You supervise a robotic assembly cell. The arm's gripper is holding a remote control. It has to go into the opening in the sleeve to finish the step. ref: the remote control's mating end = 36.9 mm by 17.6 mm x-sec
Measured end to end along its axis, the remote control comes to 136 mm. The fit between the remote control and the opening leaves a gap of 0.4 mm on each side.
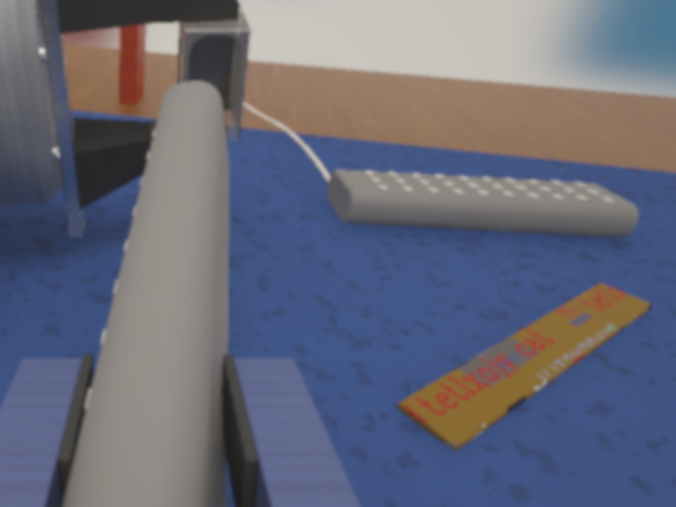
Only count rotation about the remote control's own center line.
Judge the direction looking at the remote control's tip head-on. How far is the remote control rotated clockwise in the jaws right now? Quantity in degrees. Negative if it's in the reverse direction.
10
